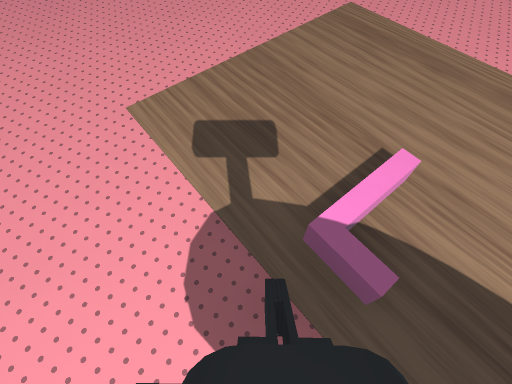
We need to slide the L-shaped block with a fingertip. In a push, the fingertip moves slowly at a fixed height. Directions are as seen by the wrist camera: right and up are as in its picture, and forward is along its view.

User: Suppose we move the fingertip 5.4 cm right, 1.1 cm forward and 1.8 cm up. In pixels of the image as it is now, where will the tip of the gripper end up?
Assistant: (363, 257)

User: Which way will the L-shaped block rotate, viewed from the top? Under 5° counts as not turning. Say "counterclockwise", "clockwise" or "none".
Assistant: counterclockwise
